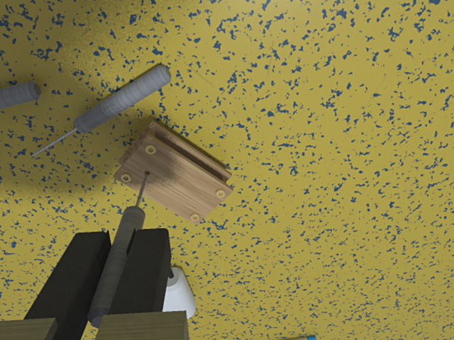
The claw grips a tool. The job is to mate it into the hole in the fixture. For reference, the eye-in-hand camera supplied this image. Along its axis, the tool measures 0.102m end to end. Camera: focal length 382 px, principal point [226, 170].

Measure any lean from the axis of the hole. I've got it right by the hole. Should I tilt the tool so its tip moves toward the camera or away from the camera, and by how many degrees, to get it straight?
Tip toward the camera, 6.8°
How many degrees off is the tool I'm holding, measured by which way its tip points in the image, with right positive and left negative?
2.5°
